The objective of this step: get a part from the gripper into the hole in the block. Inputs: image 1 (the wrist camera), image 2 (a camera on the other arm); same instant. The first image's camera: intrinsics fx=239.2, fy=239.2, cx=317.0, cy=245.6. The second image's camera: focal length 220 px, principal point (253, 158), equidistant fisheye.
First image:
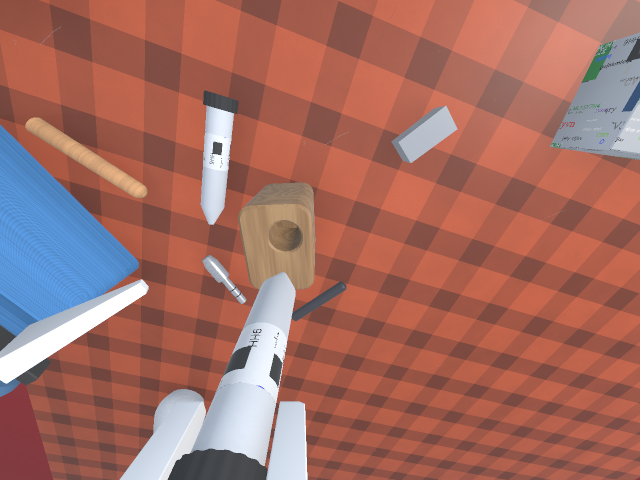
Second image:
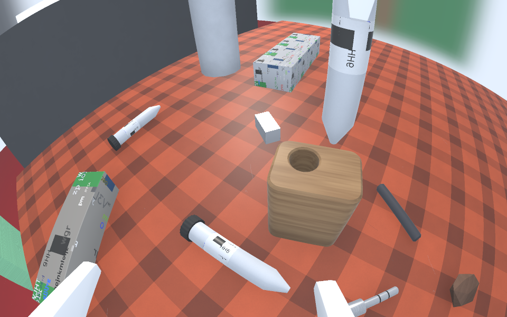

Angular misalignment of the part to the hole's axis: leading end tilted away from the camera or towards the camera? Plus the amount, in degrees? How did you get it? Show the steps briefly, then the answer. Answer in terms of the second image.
Leading end at (333, 141)
50 mm back along its center line: (349, 51)
If it were straight, that would be at (350, 50)
The difference has a component of 0.9 px towards the camera
At about 0.72 px/mm, that's 0.9 / 0.72 = 1.2 mm
Its tail end leans asin(1.2 / 50) = 1° that way, so its leading end points away from the camera
Answer: Away, 1°
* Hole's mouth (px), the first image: (284, 237)
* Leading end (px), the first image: (282, 275)
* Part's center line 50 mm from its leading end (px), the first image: (258, 356)
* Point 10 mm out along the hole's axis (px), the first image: (282, 245)
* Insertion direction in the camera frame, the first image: [0.00, -0.42, 0.91]
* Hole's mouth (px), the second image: (304, 158)
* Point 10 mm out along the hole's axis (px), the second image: (306, 146)
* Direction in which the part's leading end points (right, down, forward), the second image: [0.08, 0.67, 0.74]
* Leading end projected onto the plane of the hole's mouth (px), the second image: (327, 163)
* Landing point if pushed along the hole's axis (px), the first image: (286, 259)
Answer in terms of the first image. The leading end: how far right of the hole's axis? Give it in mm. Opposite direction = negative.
4.4
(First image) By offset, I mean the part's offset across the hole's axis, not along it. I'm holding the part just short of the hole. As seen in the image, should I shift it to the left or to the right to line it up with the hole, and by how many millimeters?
To the left, 4.4 mm
